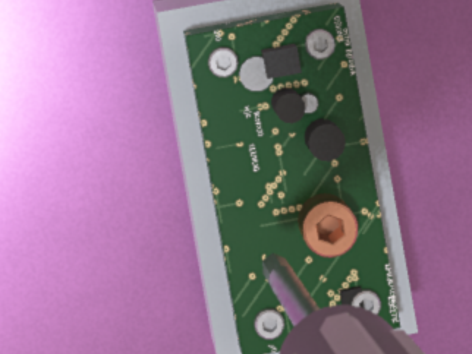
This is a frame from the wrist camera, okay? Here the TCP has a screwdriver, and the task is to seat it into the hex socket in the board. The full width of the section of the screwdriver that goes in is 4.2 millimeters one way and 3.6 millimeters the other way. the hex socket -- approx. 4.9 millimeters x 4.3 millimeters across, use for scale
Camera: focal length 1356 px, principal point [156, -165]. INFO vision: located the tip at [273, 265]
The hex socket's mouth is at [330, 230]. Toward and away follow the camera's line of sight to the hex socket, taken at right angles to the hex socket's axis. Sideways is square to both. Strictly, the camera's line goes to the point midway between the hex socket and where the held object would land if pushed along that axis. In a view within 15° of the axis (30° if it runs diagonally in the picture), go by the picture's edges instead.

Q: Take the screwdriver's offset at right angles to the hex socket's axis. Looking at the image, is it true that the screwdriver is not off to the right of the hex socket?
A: Yes
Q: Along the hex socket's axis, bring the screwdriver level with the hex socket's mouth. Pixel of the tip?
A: [263, 242]
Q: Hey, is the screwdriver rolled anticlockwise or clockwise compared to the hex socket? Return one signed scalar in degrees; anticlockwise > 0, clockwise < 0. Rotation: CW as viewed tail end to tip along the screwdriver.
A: -5
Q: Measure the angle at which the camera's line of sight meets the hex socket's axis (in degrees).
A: 19
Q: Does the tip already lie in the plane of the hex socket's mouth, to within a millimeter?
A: no
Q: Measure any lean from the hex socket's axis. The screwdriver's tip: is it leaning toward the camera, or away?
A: away
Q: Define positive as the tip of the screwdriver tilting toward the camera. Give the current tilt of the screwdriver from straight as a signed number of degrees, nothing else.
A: -5
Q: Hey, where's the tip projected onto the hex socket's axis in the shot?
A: [345, 252]
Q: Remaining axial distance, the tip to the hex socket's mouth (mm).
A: 12.4 mm
